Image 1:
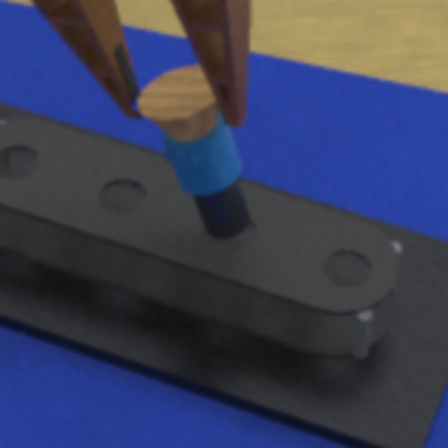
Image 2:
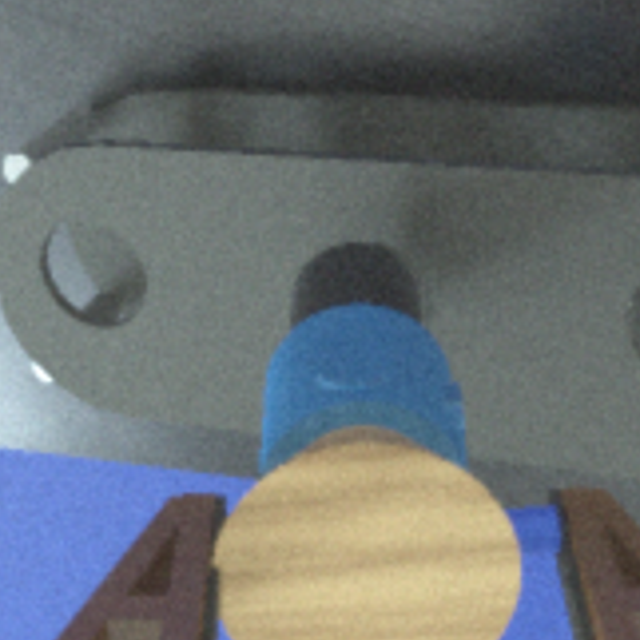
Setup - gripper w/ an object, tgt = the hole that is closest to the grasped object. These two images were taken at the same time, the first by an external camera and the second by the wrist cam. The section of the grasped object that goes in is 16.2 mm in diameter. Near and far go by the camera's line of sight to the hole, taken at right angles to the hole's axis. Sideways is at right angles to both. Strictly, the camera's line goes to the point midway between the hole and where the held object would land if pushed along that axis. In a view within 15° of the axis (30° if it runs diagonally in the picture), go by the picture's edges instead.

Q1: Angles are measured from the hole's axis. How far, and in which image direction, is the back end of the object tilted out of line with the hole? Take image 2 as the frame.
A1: 16° to the right
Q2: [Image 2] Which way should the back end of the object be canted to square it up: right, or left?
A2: It should be canted left.
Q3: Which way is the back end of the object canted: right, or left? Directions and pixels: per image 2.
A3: It's canted right.
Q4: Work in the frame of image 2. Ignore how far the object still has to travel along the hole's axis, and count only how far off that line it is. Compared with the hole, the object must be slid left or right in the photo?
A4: Right
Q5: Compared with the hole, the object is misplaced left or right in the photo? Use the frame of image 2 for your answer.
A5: Left
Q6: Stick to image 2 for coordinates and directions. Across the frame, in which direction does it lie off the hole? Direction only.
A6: left
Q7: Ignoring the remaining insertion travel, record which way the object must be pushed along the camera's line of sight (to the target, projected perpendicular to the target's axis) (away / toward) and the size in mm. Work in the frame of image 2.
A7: Away, 4 mm
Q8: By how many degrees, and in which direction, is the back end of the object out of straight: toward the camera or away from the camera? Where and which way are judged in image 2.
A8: 10°, toward the camera
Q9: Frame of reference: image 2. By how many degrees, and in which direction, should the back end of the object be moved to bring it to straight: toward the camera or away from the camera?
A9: 10°, away from the camera
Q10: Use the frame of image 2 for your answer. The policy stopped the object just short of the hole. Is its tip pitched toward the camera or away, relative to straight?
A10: Its tip is pitched away from the camera.
